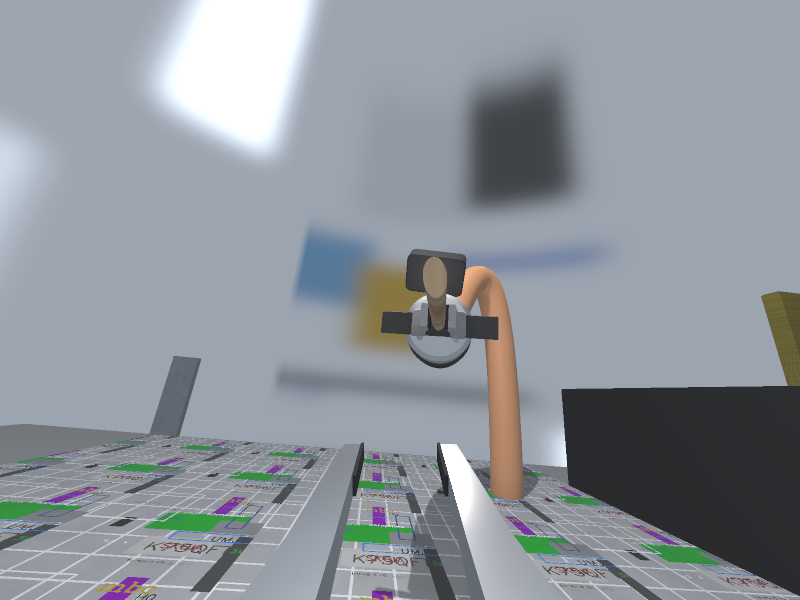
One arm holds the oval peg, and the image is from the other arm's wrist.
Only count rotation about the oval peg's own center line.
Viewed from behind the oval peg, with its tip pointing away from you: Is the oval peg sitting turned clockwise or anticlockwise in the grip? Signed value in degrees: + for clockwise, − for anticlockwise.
7
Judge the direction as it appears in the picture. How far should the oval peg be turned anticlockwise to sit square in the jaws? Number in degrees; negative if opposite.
-7
